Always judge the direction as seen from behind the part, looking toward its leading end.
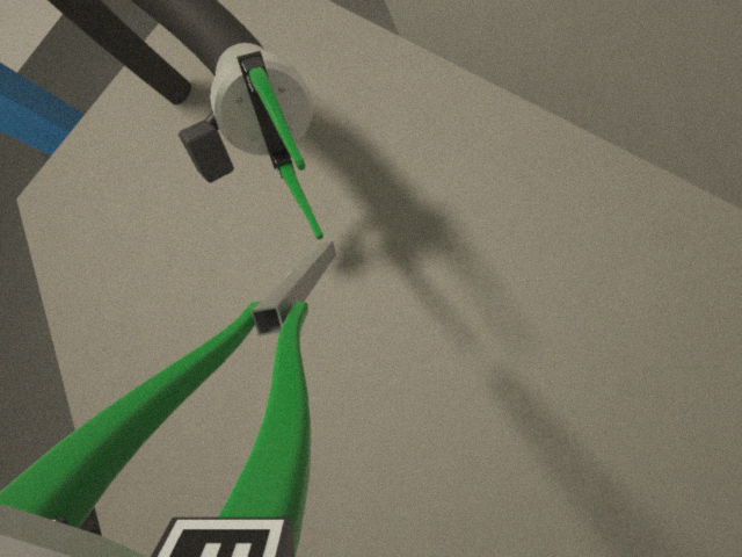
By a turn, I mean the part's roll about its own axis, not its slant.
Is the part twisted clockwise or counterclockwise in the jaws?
Counterclockwise
